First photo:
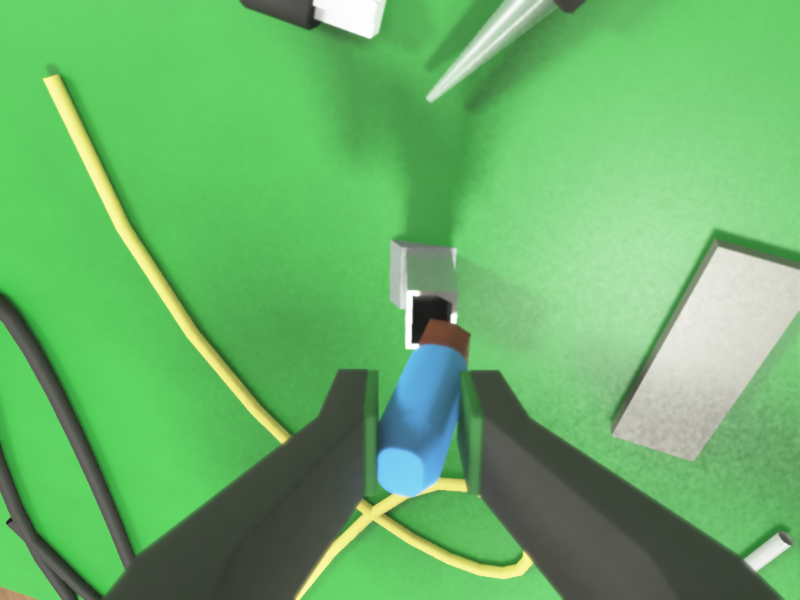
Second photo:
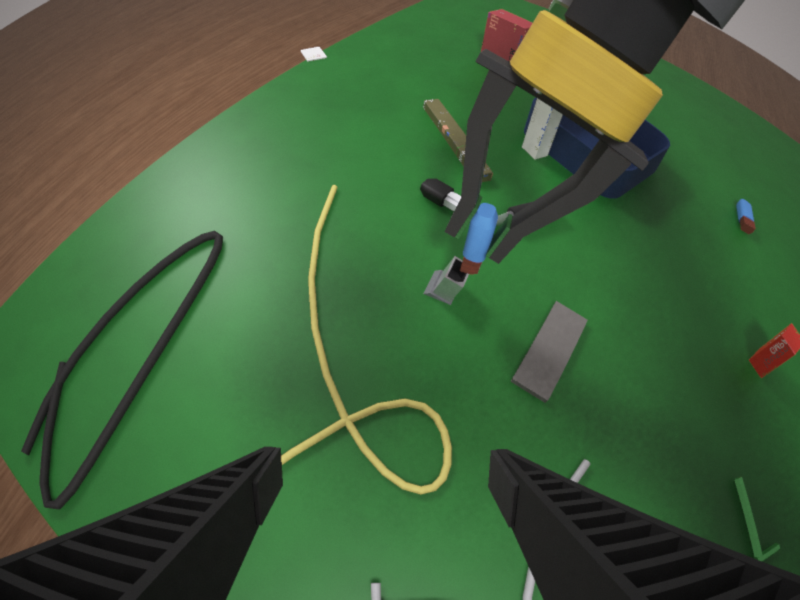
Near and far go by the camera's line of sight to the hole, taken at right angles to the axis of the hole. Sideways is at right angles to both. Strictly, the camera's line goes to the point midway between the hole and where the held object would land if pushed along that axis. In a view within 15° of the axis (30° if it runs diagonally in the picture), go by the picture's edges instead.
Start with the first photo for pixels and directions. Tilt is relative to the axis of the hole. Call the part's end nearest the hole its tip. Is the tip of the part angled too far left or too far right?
Too far right
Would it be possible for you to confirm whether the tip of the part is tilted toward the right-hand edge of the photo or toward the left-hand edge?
It is tilted toward the right-hand edge.
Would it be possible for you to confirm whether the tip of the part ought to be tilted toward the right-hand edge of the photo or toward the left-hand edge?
It ought to be tilted toward the left-hand edge.
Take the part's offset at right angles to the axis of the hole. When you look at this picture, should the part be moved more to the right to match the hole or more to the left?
left
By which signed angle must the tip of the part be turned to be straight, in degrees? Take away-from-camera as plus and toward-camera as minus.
-6°
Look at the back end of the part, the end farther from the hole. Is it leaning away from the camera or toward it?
Toward it
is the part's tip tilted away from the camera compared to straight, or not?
yes
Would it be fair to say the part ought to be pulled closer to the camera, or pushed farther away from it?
pulled
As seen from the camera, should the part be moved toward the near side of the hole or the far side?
near
